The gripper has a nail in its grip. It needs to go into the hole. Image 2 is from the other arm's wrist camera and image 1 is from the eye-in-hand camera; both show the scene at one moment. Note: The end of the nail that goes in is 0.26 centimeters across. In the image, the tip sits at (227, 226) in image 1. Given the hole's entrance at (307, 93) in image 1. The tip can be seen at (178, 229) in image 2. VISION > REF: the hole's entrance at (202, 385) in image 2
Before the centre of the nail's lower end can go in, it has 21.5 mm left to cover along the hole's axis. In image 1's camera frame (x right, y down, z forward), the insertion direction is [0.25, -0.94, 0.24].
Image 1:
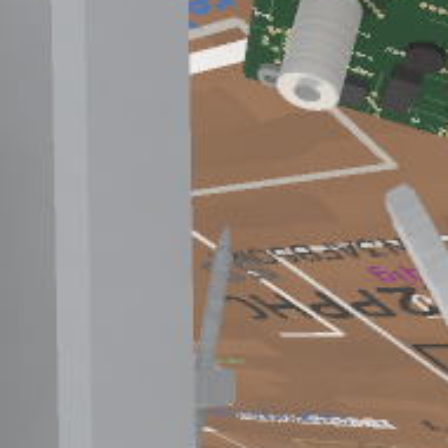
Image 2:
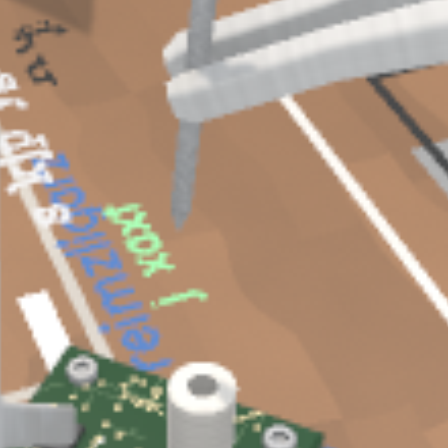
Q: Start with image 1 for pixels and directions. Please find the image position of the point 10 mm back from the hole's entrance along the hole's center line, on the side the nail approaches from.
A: (290, 151)

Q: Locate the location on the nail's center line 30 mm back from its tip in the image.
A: (197, 410)

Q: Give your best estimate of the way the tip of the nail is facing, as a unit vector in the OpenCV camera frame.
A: [0.13, -0.93, 0.35]

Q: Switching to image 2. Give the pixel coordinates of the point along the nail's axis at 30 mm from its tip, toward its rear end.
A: (198, 51)

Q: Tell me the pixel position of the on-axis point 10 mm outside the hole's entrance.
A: (204, 337)

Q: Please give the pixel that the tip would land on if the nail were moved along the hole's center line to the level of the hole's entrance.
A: (176, 341)

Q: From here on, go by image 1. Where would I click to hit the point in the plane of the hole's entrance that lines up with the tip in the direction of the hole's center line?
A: (263, 103)

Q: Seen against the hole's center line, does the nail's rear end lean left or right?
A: right

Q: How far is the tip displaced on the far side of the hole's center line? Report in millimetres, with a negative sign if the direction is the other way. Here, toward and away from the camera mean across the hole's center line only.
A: 6.9

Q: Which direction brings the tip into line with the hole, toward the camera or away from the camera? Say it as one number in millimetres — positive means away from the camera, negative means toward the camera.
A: -6.9

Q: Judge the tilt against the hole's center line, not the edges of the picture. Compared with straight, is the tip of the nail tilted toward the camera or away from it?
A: The tip is tilted 7° away from the camera.

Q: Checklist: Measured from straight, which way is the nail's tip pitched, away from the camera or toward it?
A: The tip is pitched 7° away from the camera.

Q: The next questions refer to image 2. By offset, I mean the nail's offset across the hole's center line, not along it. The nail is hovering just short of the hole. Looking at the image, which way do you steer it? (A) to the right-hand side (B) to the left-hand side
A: A

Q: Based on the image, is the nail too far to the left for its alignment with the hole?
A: Yes
